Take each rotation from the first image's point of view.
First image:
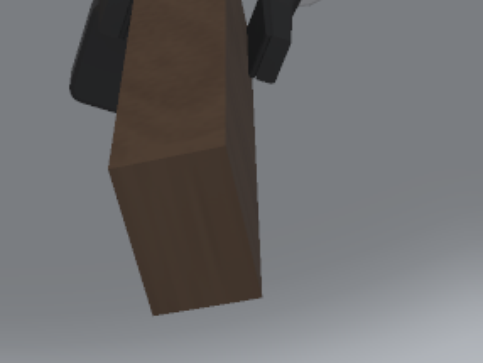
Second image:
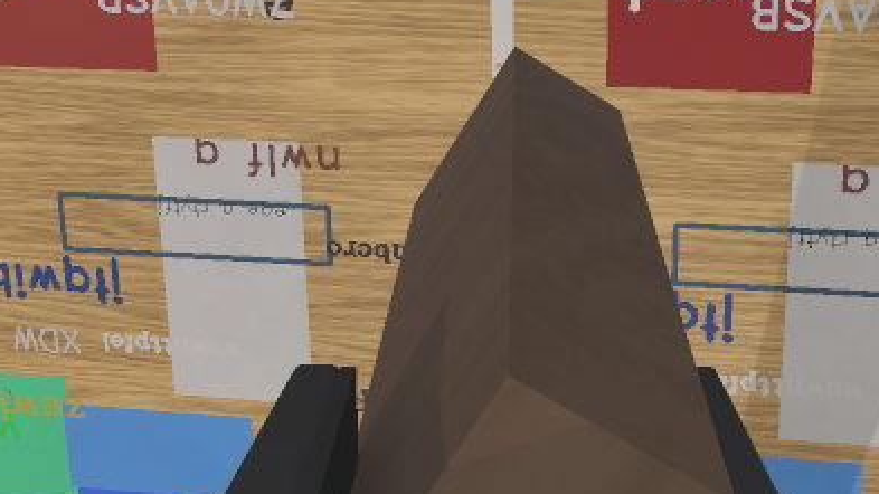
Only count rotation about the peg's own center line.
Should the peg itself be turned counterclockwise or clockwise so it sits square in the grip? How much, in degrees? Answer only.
clockwise, 31.4 degrees

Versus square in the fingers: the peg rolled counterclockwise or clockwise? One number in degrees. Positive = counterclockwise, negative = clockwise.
+31.4
